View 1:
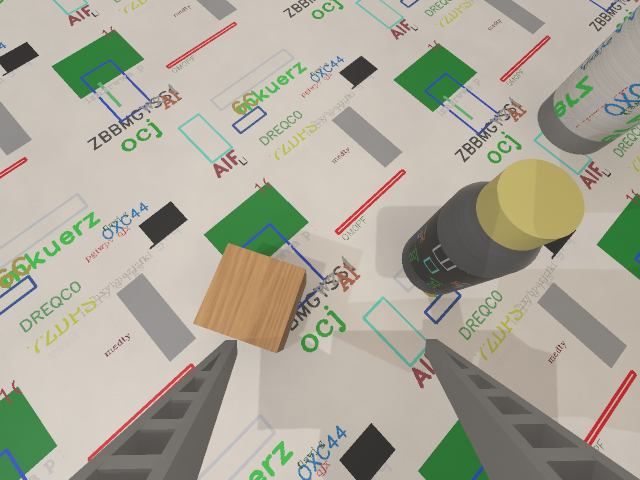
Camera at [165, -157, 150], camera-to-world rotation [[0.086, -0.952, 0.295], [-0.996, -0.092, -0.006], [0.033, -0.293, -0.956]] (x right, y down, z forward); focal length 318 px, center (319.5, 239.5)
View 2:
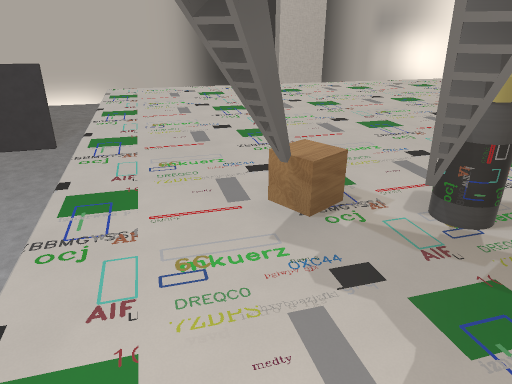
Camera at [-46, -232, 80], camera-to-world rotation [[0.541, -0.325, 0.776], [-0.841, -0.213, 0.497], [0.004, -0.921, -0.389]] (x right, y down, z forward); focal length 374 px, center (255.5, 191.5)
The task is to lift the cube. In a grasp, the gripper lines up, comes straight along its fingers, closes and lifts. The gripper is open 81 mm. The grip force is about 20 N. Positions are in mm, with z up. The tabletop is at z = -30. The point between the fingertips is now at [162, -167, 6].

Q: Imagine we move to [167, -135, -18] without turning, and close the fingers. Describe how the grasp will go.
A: It's held firmly, and lifts cleanly.
